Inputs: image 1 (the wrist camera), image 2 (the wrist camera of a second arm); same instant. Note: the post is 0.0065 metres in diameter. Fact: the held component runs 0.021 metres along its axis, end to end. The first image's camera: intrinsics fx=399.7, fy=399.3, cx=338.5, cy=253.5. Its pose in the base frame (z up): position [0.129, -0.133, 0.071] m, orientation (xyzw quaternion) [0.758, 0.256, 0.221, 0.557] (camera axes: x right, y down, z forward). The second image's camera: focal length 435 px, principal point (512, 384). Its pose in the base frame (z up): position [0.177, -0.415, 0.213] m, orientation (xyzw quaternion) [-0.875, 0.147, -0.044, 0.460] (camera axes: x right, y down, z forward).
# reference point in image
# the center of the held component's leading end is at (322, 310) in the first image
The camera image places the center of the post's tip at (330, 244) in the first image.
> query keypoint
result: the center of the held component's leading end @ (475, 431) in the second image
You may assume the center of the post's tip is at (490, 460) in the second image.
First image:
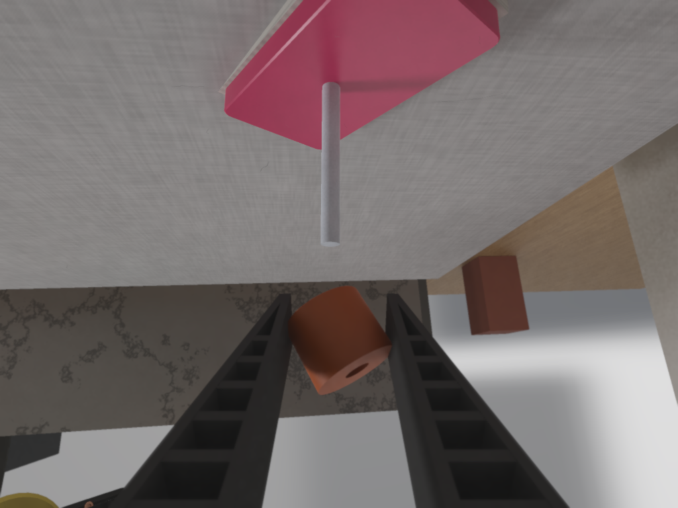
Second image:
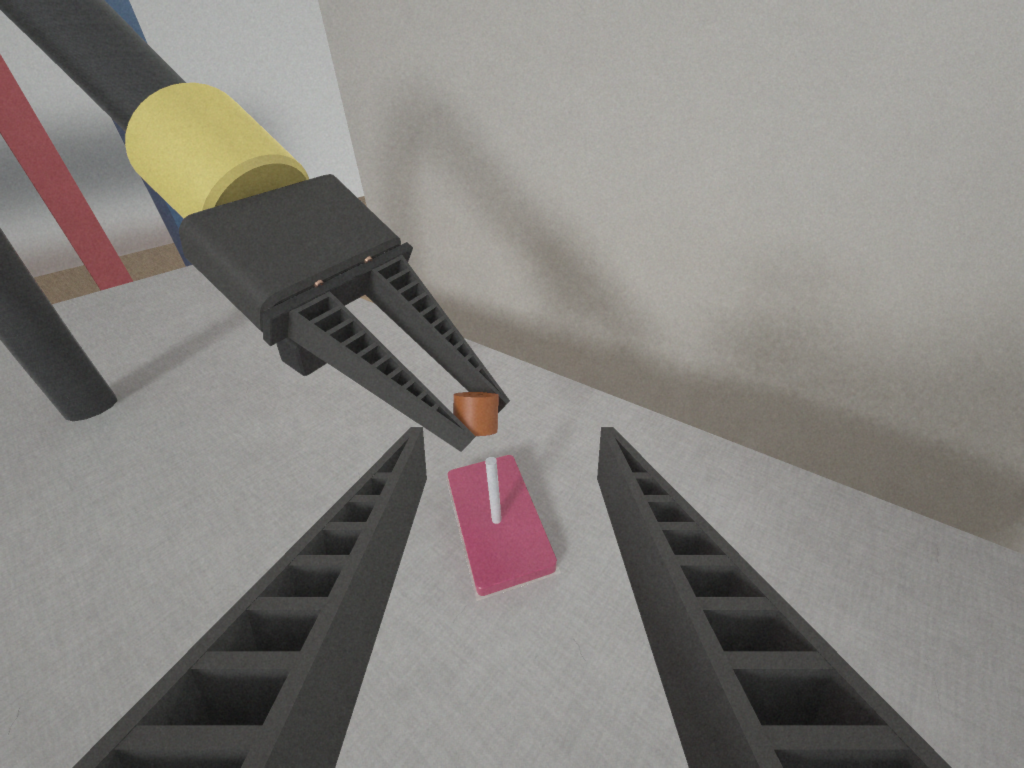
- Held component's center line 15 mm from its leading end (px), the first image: (346, 352)
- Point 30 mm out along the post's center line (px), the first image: (329, 335)
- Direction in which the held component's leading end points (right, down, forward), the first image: [-0.49, -0.75, 0.44]
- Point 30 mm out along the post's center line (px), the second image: (487, 424)
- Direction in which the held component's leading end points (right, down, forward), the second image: [-0.02, 1.00, 0.10]
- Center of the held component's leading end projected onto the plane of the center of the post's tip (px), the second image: (478, 458)
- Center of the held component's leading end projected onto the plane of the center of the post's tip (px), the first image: (322, 238)

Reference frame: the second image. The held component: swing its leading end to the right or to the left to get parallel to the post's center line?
Right

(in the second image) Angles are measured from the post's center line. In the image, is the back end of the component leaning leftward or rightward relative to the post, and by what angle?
Rightward, 7°

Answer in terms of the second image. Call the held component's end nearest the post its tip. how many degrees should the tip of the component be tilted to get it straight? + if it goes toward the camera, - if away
-33°

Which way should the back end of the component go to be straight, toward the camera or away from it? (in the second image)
Toward the camera, by 33°.

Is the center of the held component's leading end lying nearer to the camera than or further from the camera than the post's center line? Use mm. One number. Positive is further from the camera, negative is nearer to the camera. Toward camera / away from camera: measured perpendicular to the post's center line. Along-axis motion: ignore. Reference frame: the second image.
3

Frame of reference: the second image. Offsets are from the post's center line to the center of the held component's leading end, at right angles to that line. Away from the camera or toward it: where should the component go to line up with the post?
Toward it

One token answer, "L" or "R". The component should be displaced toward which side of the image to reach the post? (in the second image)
R

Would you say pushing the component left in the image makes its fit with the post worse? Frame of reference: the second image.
Yes

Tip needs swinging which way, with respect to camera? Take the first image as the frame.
Toward the camera.
